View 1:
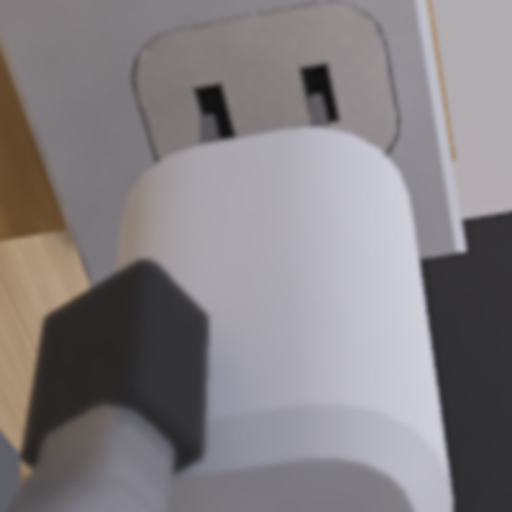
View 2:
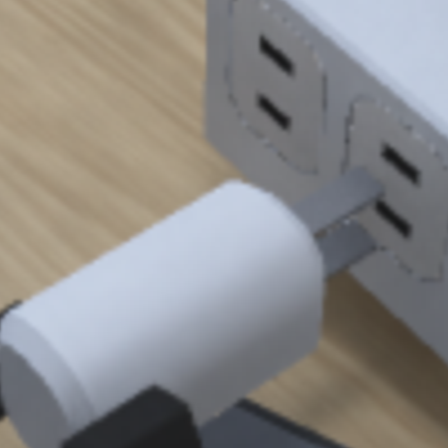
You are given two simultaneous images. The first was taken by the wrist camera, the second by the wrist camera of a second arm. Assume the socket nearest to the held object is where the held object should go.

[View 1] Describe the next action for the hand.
It's lined up and straight, so guide it straight in.

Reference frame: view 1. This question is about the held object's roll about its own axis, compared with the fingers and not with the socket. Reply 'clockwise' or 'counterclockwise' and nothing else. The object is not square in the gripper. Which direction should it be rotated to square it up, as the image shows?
counterclockwise
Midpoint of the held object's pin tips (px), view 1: (266, 126)
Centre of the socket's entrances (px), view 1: (267, 104)
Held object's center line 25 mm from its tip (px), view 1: (268, 258)
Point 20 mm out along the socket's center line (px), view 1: (268, 202)
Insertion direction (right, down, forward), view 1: [0.00, -0.65, 0.76]
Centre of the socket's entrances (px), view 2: (396, 191)
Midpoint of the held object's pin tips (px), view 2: (370, 206)
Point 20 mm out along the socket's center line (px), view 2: (299, 252)
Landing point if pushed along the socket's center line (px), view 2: (395, 190)
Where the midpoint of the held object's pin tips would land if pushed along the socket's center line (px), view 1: (265, 102)

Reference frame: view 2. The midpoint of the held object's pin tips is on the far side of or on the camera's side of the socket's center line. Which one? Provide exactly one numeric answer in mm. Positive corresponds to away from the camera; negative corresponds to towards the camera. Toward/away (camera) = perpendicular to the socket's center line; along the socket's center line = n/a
0
